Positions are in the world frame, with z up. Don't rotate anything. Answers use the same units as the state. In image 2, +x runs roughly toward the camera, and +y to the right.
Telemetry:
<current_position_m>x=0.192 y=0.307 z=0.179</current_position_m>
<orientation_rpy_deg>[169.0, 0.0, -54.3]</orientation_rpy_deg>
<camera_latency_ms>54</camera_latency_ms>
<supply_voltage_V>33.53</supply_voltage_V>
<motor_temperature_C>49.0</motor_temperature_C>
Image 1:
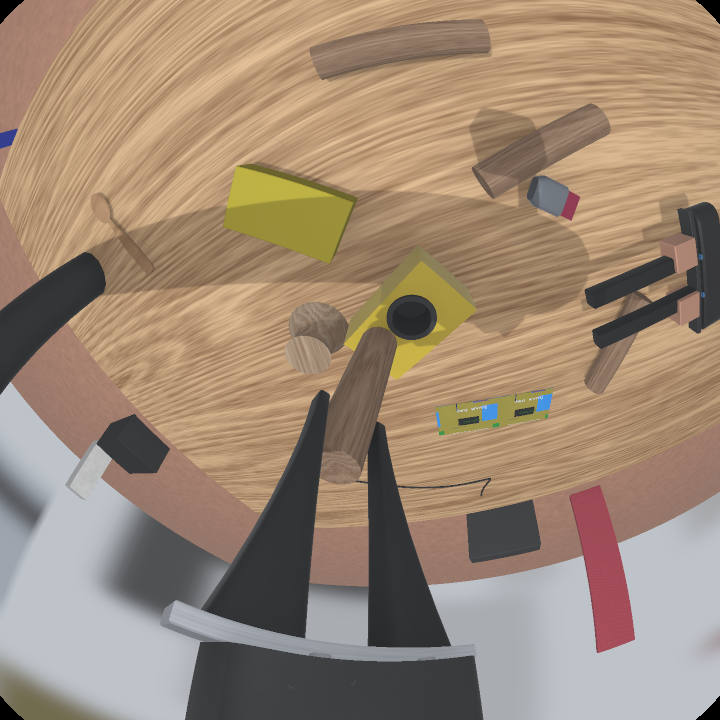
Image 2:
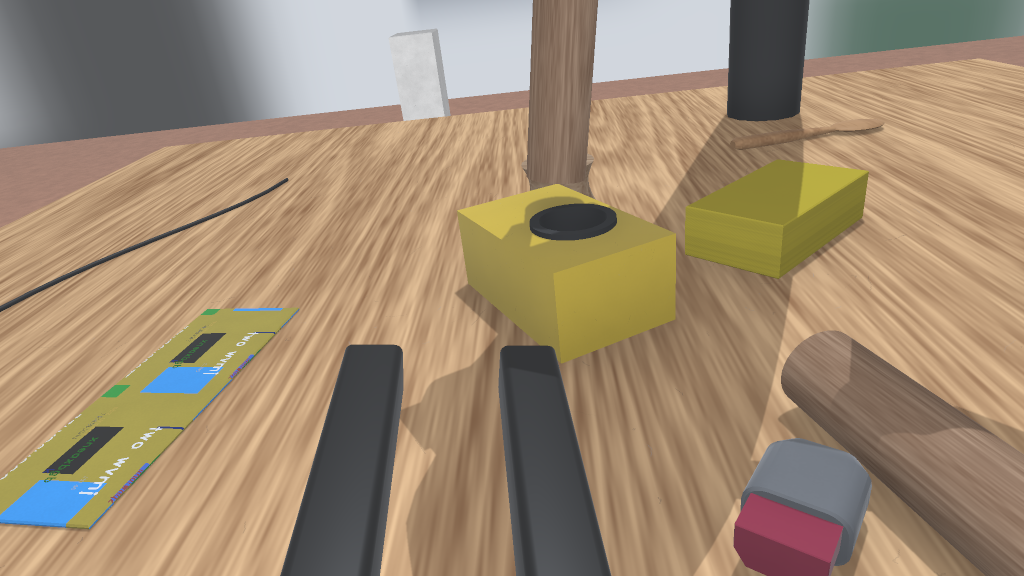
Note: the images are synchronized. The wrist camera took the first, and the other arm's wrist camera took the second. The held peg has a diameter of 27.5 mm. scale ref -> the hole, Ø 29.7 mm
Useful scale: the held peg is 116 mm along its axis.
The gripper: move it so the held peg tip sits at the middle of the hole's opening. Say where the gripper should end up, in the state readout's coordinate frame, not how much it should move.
x=0.219 y=0.315 z=0.168
